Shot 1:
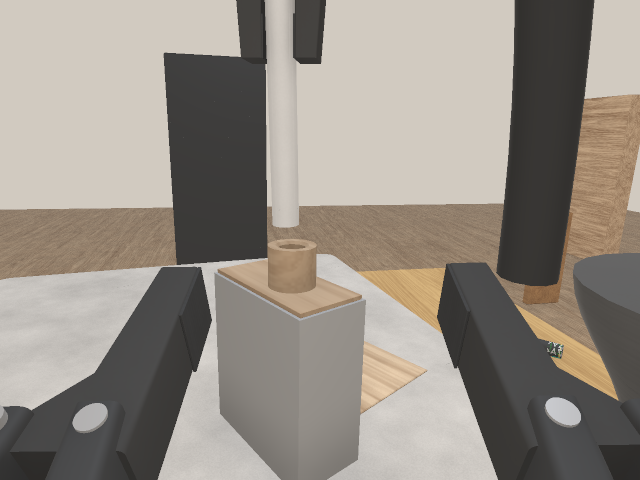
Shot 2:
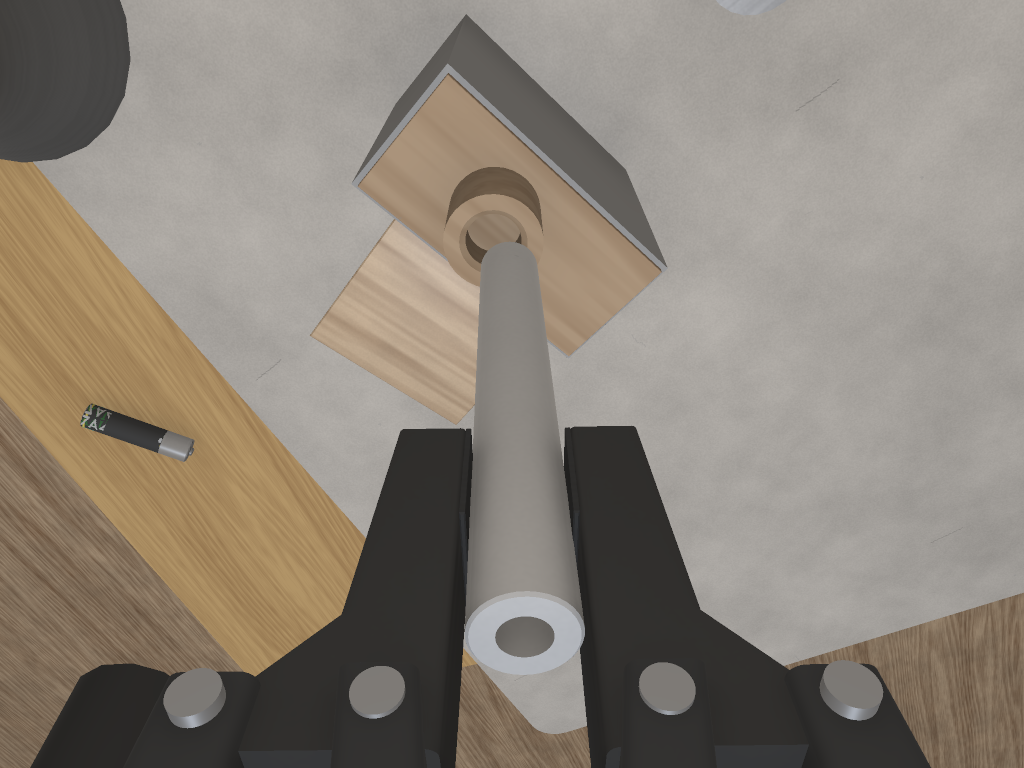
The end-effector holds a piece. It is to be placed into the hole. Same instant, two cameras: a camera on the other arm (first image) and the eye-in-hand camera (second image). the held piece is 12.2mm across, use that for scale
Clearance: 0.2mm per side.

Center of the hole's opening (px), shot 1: (292, 244)
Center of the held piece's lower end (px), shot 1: (285, 224)
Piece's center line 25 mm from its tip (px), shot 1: (284, 169)
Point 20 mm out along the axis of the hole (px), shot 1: (292, 201)
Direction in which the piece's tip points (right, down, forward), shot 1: [0.00, 0.96, 0.28]
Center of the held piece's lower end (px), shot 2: (509, 268)
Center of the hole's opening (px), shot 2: (493, 243)
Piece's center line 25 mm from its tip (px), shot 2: (511, 319)
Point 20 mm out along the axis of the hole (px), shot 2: (491, 281)
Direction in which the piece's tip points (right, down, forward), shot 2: [-0.02, -0.51, 0.86]
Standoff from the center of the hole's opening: 9.0 mm
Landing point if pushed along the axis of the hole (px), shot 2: (509, 252)
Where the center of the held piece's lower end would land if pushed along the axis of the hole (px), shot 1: (285, 243)
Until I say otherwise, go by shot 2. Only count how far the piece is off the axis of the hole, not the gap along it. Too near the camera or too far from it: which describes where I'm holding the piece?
Too far from it.
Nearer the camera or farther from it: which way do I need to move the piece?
Nearer the camera.
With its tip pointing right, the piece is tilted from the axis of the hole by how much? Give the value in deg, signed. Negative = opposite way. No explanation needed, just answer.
-1
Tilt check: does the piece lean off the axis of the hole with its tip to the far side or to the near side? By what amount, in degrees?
Far side, 3°
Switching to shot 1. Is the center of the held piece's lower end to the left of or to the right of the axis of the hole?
Left
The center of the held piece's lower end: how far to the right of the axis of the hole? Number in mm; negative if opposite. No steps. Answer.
-3.0
